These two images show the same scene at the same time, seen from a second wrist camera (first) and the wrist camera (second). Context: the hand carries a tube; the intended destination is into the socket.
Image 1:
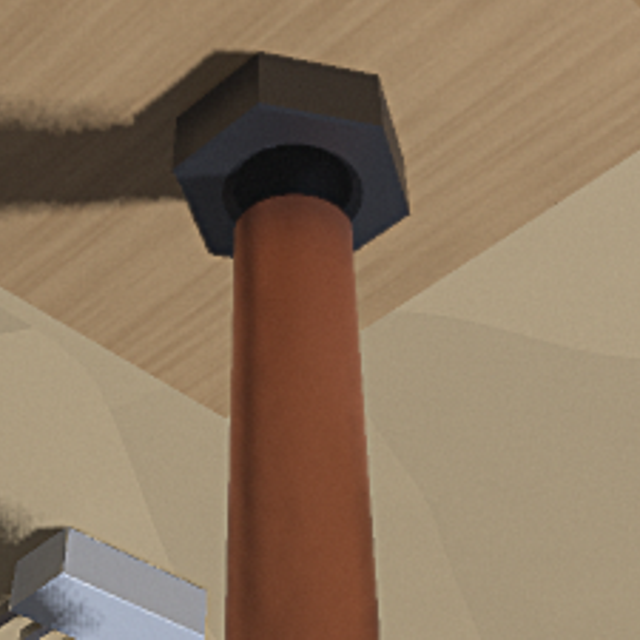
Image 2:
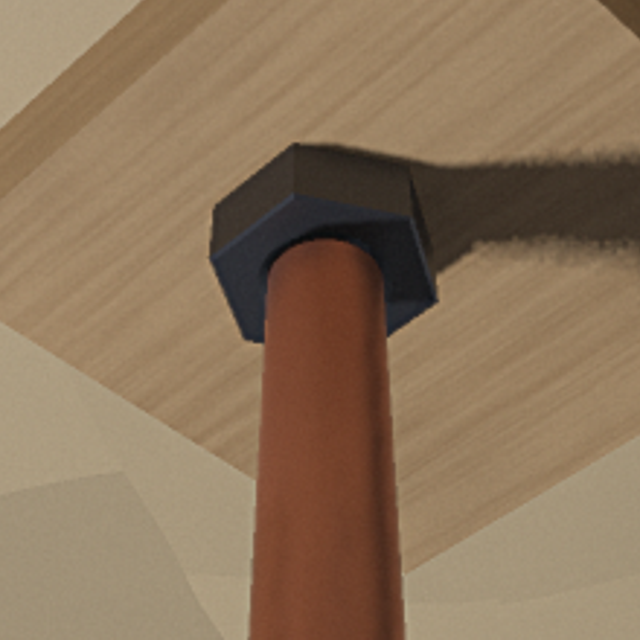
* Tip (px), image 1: (293, 234)
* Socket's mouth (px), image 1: (292, 195)
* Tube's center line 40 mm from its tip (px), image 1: (301, 604)
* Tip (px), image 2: (325, 285)
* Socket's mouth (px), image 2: (325, 283)
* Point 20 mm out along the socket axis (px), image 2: (327, 427)
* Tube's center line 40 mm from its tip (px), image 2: (326, 613)
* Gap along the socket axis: 3 mm
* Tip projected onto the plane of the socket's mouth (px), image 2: (325, 265)
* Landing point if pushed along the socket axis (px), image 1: (293, 213)
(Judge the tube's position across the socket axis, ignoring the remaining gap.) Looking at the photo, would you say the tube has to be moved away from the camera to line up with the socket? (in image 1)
No
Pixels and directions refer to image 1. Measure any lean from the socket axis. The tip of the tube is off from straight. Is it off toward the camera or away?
toward
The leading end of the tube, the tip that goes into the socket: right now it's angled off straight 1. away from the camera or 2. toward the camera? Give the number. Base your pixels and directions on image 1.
2
